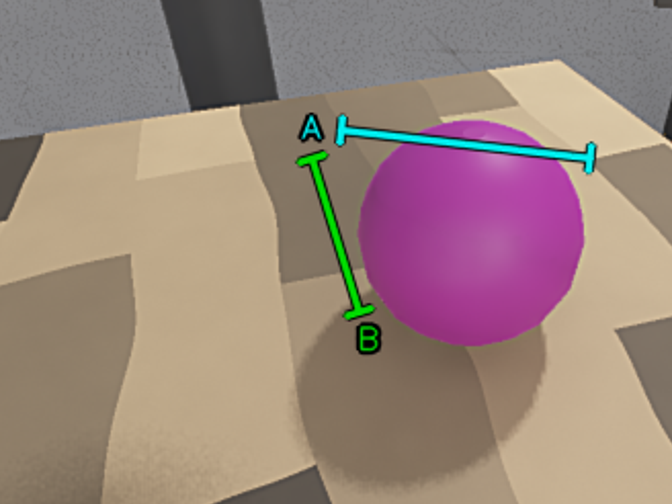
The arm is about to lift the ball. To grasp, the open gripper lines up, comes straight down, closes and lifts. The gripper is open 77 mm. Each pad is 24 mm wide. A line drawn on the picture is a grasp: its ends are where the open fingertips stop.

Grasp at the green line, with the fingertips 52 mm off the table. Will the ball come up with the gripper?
No
